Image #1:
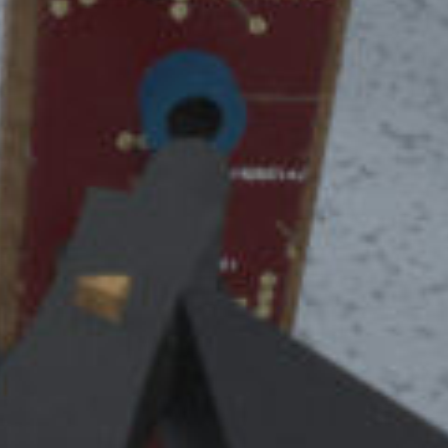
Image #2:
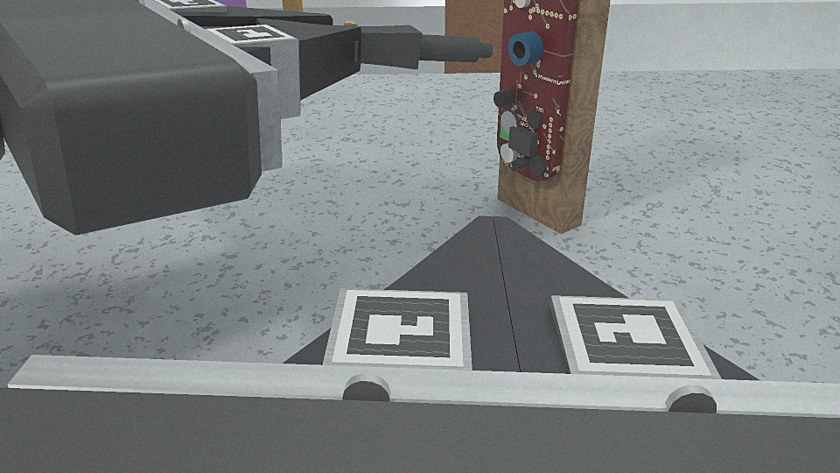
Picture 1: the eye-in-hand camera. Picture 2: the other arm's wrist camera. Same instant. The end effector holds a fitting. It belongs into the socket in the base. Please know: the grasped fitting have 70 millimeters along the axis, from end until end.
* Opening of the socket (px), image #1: (195, 122)
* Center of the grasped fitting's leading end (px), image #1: (197, 161)
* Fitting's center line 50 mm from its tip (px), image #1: (85, 395)
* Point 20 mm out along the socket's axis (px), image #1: (225, 224)
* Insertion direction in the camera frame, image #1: [0.01, -0.55, 0.84]
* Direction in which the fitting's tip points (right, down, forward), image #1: [0.30, -0.40, 0.87]
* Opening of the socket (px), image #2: (518, 50)
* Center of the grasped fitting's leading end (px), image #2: (489, 50)
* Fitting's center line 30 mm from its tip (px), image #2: (397, 46)
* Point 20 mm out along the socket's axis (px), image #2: (470, 61)
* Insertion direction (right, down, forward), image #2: [0.80, -0.31, 0.51]
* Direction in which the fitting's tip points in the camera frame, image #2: [0.94, -0.05, 0.35]
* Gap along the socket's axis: 11 mm
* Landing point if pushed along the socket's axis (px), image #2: (515, 44)
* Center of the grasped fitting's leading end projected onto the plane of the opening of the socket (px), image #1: (181, 108)

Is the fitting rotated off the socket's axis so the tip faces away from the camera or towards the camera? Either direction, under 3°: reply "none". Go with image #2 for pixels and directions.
Towards

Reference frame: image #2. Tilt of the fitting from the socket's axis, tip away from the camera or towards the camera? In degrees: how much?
Towards, 13°

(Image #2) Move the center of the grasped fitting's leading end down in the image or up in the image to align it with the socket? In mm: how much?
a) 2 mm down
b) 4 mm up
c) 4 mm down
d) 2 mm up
a

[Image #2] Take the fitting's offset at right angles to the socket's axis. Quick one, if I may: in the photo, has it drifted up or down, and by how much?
Up, 2 mm

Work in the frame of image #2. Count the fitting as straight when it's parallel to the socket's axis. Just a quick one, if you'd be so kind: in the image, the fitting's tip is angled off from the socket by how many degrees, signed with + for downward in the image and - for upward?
+13°
